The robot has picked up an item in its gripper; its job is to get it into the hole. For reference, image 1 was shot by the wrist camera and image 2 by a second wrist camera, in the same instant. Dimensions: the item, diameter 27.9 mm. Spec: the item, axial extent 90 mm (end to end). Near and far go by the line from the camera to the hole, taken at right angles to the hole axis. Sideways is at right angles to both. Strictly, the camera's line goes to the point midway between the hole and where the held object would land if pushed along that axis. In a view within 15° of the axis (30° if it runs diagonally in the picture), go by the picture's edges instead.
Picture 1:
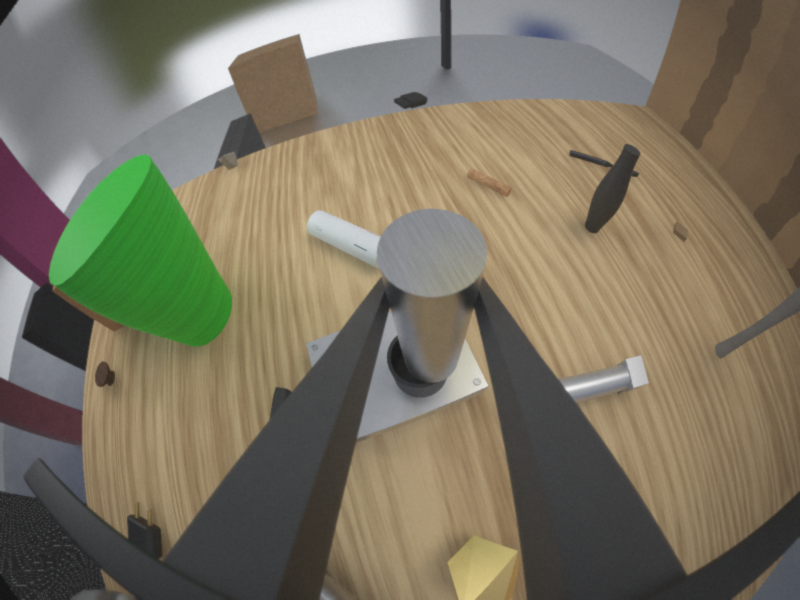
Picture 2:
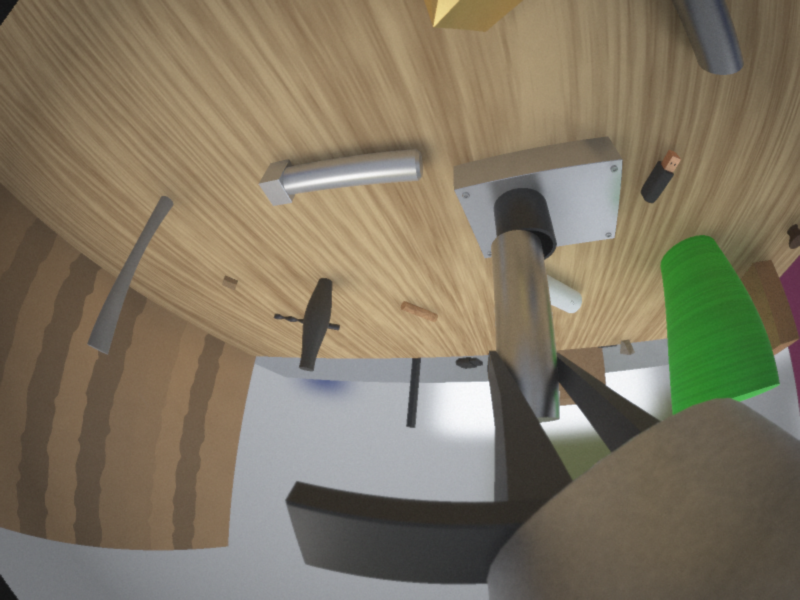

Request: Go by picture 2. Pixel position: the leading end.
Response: (516, 246)
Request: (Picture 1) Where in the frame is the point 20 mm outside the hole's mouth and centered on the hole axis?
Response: (417, 343)
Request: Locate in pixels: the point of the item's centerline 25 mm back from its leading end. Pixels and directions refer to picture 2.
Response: (520, 286)
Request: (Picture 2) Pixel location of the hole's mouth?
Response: (527, 247)
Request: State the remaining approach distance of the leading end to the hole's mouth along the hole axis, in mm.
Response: 0.2 mm
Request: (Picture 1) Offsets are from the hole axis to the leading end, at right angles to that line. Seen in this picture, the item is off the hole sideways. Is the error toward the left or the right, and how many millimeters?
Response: Toward the right, 6.6 mm
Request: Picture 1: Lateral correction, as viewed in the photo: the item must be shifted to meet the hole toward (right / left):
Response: Left
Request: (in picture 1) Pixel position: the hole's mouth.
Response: (418, 356)
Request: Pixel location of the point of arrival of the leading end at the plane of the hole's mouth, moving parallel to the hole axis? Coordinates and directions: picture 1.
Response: (431, 356)
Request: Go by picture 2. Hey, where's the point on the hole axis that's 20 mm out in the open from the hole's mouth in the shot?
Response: (532, 278)
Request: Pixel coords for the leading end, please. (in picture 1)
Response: (431, 356)
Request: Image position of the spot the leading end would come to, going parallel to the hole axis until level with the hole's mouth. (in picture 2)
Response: (516, 246)
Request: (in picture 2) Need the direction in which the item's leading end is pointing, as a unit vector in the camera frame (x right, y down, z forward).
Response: [0.09, -0.88, 0.46]
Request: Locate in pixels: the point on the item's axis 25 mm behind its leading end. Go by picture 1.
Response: (431, 339)
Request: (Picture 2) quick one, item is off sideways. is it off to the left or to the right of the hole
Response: to the left
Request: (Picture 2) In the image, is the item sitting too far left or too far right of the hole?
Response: Left
